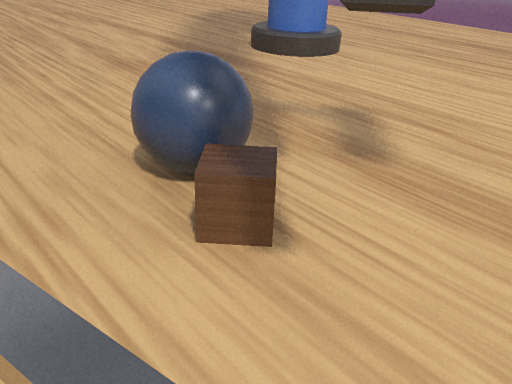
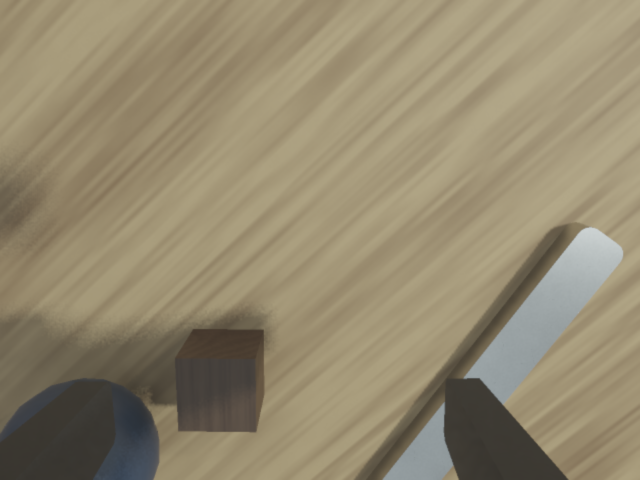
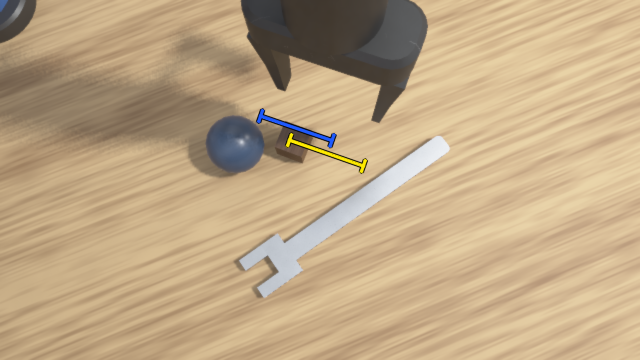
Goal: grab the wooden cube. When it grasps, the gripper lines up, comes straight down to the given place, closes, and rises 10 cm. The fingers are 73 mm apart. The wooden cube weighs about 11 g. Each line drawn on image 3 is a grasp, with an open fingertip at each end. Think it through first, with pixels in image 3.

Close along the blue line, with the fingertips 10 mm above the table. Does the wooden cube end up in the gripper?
Open fingertips: (260, 116) and (332, 140)
Way in: clear.
The fingers overlap it by 17 mm from their tips.
Width at the pads: 26 mm
Once gripped, the pads press on it head-on.
Weight: about 11 g
Center of mass: (294, 142), 12 mm horizontally from the middle of where it's gripped
The pads can hold that.
Answer: Yes
